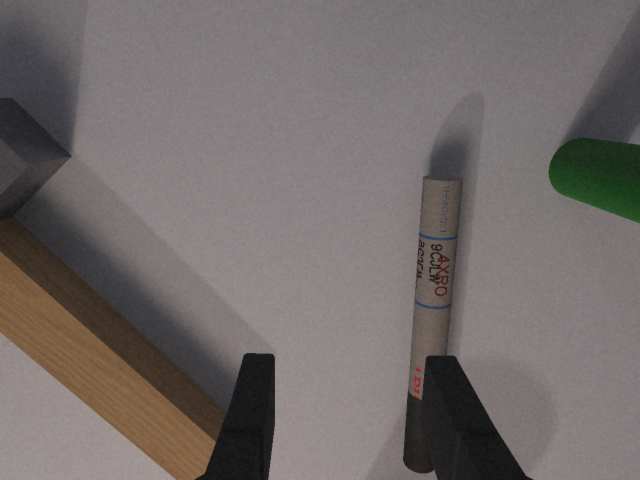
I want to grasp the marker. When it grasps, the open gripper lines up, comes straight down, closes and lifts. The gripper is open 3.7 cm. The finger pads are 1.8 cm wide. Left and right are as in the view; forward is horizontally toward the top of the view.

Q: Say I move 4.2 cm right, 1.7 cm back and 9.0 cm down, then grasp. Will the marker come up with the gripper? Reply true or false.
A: true
